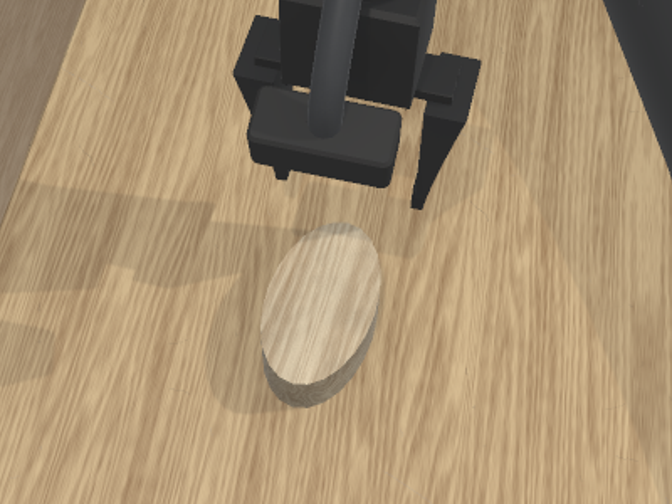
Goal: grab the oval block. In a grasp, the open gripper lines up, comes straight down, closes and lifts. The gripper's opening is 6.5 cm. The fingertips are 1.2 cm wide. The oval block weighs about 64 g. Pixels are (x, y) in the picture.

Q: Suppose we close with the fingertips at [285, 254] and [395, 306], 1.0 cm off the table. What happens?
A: It's held firmly, and lifts cleanly.
